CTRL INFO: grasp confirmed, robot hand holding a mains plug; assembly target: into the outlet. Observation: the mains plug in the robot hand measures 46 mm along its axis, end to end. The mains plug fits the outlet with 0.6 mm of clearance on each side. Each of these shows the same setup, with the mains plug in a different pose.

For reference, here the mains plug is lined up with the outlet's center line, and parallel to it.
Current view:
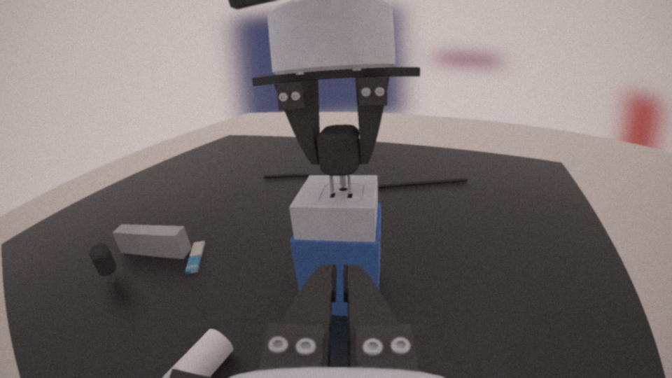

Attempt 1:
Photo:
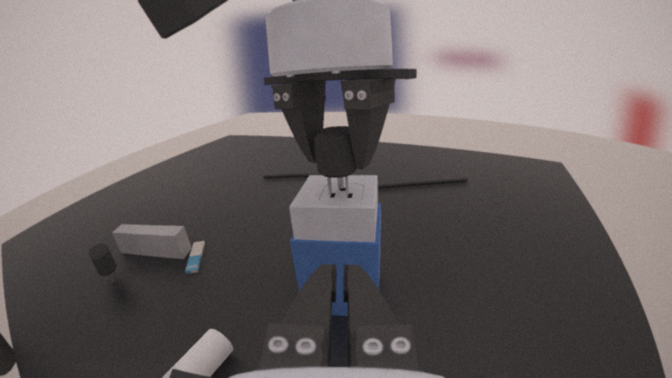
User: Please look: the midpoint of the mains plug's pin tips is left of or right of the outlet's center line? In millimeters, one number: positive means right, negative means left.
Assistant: -1.7
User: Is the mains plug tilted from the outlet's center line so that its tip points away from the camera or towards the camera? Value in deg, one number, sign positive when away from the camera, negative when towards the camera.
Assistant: 0
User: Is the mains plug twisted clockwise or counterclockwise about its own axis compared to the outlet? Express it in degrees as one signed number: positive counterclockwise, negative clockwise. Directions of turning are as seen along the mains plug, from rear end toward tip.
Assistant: 1
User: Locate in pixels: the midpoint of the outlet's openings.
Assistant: x=342, y=192

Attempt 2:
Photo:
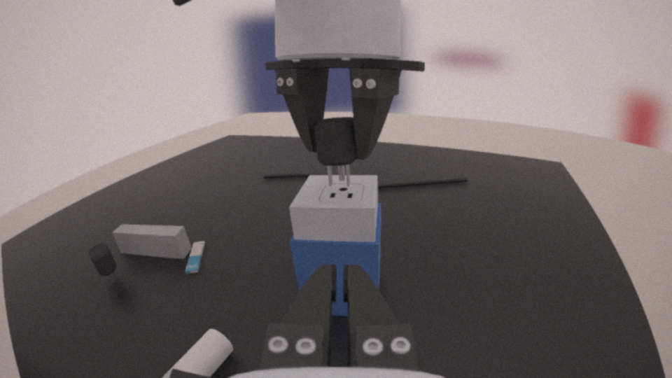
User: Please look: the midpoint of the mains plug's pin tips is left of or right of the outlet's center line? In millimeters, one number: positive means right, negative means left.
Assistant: -0.6
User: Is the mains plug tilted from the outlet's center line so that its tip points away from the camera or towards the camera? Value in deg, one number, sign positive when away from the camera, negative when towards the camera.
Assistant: -5
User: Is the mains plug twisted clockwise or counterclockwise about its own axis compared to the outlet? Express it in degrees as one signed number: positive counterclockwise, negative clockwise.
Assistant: -1
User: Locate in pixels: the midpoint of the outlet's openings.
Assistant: x=342, y=192

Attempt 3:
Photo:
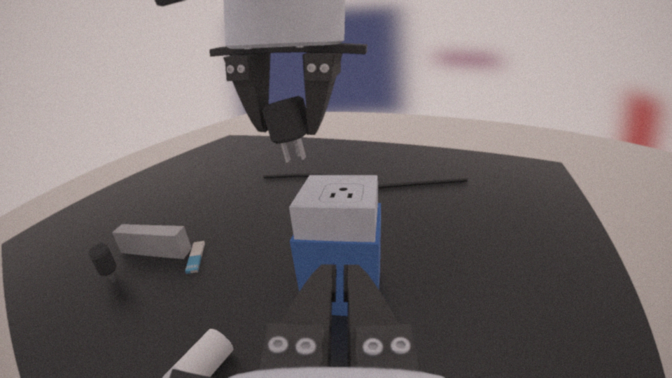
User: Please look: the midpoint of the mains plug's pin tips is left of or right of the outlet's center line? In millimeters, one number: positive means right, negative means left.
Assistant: -30.7
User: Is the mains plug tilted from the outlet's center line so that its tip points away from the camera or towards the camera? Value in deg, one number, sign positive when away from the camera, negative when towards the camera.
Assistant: -3
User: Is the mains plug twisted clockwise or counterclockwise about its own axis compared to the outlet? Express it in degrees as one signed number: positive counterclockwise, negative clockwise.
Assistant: 0
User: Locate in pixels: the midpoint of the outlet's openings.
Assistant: x=342, y=192

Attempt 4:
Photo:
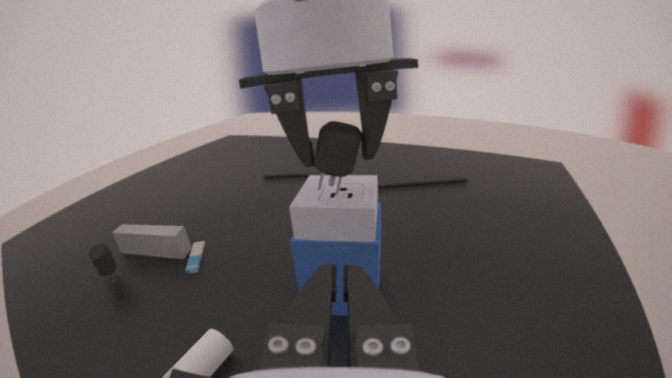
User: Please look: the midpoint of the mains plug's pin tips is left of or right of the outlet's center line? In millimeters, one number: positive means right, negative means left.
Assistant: -9.1
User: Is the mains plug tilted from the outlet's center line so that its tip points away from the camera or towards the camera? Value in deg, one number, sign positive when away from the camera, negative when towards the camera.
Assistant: 3
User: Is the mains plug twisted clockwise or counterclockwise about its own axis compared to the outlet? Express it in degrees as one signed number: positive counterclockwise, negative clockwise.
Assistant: 0
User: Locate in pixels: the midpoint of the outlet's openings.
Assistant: x=342, y=192

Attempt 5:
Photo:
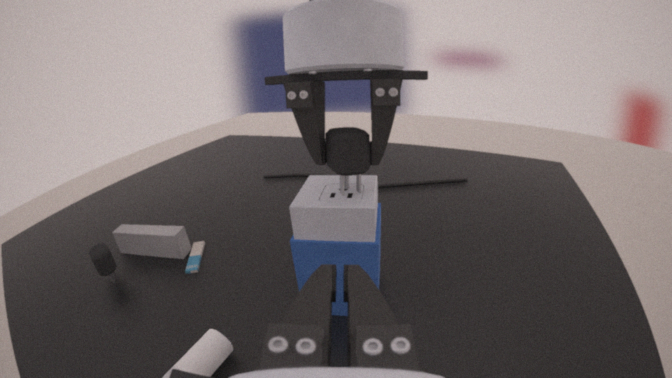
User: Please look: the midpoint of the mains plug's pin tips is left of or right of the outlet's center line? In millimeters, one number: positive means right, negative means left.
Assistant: 4.7
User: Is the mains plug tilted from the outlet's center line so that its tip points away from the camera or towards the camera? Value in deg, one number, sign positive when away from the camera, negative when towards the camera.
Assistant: -4
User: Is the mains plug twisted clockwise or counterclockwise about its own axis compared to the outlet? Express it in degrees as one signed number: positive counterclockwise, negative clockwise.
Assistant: 25
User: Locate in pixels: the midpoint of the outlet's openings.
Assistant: x=342, y=192

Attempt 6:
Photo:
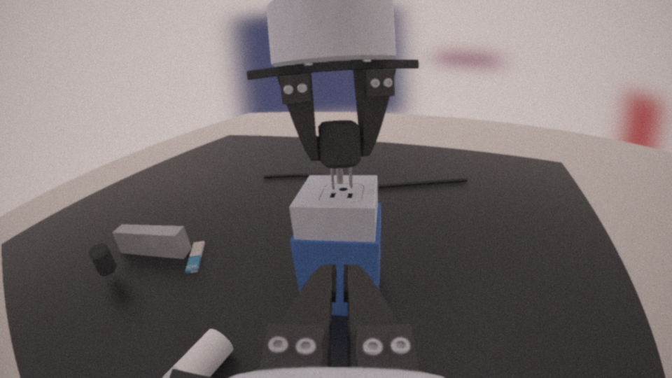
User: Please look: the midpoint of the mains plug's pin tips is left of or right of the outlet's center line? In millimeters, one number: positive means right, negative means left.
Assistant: -0.5
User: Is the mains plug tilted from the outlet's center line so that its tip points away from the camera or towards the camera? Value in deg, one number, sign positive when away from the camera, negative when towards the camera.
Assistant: -6
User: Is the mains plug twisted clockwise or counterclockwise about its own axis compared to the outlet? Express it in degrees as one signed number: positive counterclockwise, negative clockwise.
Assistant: 16
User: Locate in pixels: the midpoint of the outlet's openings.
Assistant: x=342, y=192

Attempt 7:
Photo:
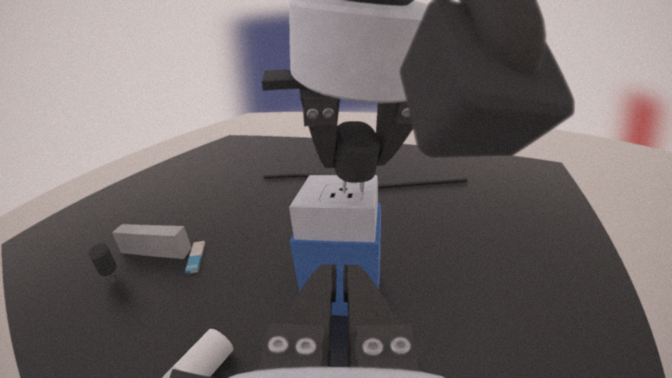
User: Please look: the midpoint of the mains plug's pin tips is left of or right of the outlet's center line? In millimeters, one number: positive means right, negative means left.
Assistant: 6.9
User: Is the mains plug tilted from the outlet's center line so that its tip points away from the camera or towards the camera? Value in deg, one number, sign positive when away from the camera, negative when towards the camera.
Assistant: 20
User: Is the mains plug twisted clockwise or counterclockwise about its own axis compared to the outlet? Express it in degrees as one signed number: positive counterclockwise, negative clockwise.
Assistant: 16
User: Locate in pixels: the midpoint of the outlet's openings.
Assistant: x=342, y=192
